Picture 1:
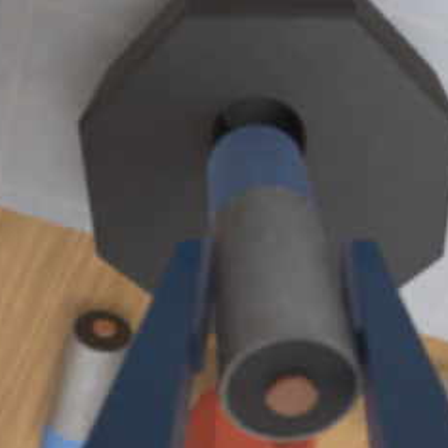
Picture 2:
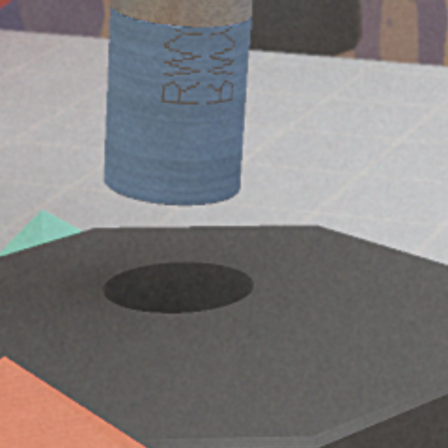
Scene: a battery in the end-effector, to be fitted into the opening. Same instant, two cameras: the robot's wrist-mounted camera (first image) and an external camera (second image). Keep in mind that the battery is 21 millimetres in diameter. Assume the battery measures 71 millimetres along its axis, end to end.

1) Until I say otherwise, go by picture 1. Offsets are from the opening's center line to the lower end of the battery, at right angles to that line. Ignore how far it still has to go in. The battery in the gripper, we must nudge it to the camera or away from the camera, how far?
Away from the camera, 1.2 mm.
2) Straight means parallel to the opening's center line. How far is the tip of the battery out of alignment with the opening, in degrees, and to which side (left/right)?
6 degrees, left
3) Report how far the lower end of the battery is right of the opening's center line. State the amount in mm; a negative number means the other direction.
-0.4
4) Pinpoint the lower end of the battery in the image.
x=255, y=168
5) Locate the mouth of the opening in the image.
x=258, y=141
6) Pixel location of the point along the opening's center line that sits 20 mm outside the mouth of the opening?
x=256, y=181
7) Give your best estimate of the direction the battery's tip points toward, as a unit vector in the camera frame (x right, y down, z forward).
[-0.10, -0.52, 0.85]
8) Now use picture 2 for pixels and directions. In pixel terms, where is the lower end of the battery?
x=172, y=185
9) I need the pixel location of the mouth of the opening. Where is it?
x=178, y=286
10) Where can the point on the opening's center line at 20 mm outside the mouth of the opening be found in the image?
x=172, y=163
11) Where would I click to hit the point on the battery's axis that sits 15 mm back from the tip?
x=176, y=90
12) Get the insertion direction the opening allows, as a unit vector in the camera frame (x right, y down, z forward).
[0.00, 0.90, 0.44]
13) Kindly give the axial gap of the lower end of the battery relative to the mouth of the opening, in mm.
16.0 mm
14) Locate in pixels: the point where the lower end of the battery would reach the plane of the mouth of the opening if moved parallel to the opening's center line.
x=177, y=284
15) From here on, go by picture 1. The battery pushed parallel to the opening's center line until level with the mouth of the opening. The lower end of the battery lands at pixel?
x=256, y=137
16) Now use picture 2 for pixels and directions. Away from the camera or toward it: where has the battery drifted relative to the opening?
Away from it
